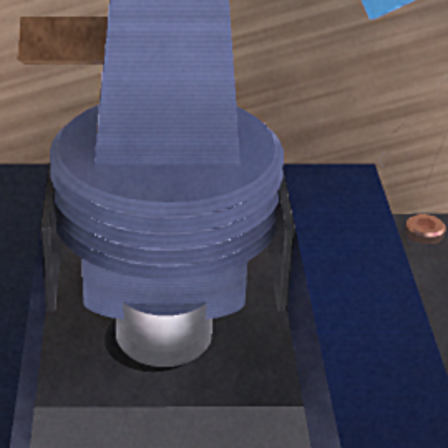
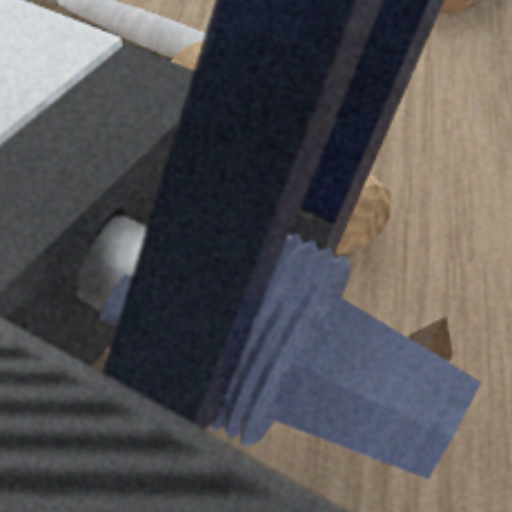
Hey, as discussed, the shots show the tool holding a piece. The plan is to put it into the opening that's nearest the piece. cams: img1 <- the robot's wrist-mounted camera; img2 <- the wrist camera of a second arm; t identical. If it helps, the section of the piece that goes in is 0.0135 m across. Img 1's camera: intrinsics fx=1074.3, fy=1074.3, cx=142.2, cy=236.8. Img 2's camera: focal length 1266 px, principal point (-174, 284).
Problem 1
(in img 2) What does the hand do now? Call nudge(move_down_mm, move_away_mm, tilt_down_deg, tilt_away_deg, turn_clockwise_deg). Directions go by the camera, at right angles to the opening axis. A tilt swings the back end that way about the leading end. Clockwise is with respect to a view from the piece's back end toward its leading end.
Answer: nudge(-1.1, 1.0, -1, 0, 0)

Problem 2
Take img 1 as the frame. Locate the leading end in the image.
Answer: (163, 336)

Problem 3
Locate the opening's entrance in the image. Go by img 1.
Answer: (153, 338)

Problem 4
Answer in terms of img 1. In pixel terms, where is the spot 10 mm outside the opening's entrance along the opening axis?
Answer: (153, 282)

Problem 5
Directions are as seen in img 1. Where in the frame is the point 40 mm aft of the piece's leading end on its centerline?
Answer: (167, 78)

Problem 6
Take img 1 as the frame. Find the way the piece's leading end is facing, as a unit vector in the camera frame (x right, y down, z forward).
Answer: [0.00, 0.82, 0.57]

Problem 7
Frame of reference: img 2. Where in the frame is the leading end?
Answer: (99, 256)

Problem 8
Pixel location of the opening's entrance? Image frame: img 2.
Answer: (102, 250)

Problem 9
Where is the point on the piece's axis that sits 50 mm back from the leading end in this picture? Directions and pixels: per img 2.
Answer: (442, 423)

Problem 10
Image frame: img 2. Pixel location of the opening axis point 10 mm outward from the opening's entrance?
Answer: (165, 279)

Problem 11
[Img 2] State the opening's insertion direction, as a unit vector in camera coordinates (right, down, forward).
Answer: [-0.80, -0.43, 0.43]

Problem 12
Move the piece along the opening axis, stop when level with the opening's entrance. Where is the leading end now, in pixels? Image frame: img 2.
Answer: (97, 256)

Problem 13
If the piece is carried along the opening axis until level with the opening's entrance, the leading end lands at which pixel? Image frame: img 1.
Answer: (163, 337)

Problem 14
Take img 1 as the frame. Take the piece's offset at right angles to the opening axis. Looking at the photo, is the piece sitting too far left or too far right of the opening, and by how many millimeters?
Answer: Too far right, 1.5 mm

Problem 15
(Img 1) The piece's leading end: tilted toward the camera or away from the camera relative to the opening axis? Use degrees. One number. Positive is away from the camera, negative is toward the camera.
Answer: -1
